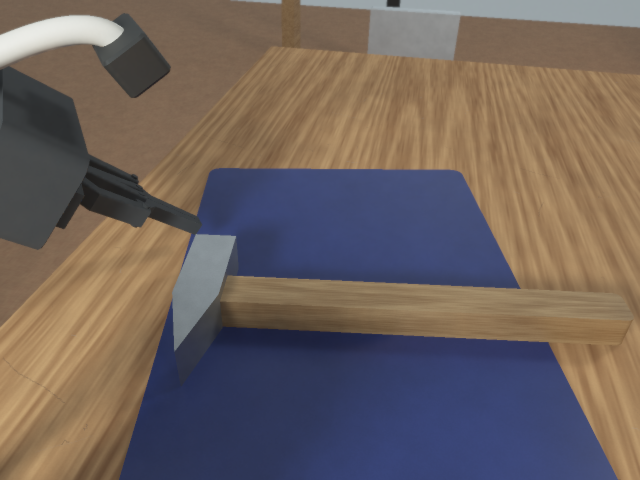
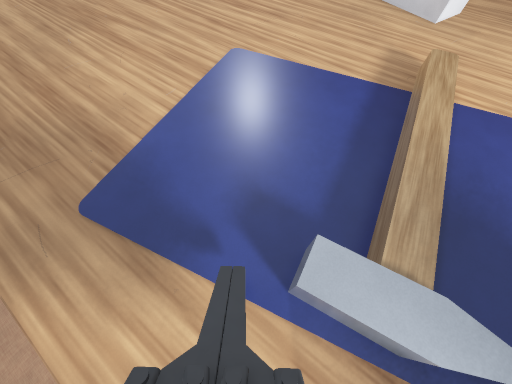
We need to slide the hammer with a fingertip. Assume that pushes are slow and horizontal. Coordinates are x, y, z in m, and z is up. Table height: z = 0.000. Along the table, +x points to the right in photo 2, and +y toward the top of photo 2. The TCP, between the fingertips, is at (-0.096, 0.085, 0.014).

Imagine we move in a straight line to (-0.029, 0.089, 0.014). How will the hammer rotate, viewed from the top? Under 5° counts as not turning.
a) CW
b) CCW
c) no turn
c

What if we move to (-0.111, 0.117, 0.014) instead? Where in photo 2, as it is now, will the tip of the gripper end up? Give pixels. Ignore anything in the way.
(210, 212)

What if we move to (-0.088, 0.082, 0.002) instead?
(249, 283)

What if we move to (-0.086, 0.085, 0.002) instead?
(253, 277)
